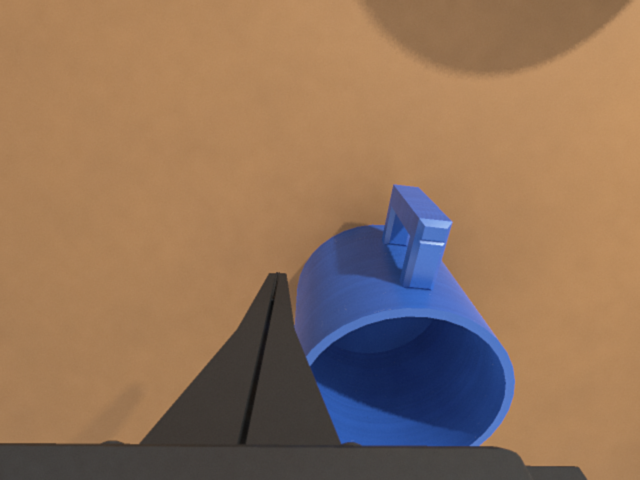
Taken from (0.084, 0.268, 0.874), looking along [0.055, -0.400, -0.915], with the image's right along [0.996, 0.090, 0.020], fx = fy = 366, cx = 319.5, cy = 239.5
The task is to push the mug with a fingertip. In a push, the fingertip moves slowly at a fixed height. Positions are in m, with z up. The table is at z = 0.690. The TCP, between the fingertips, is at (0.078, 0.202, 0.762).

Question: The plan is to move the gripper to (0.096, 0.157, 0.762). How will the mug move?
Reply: It slides, and turns counterclockwise by about 20° (seen from above).

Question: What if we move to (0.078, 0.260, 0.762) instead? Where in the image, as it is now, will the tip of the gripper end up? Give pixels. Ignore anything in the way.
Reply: (287, 105)

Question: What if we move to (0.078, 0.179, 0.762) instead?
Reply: (275, 333)

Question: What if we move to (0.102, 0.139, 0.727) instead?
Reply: (326, 357)

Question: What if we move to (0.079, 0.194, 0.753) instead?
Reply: (282, 288)
